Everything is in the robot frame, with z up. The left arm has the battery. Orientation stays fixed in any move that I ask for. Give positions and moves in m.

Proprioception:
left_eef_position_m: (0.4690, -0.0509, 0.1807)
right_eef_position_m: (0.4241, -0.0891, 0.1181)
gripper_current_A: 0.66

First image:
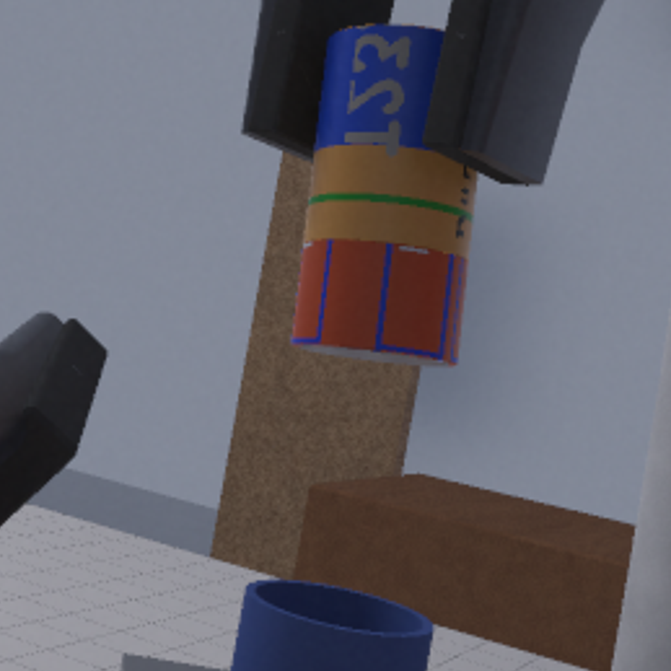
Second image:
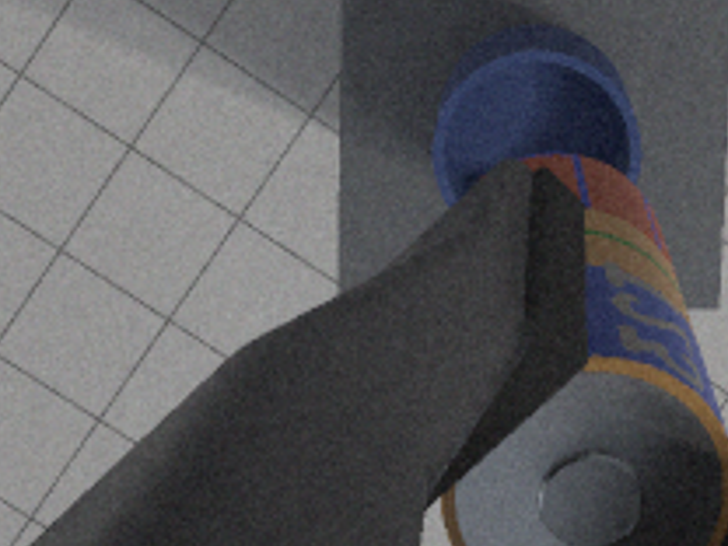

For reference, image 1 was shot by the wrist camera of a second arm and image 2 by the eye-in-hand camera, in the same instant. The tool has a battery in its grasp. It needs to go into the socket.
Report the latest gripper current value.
0.66 A
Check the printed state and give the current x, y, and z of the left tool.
(0.4690, -0.0509, 0.1807)
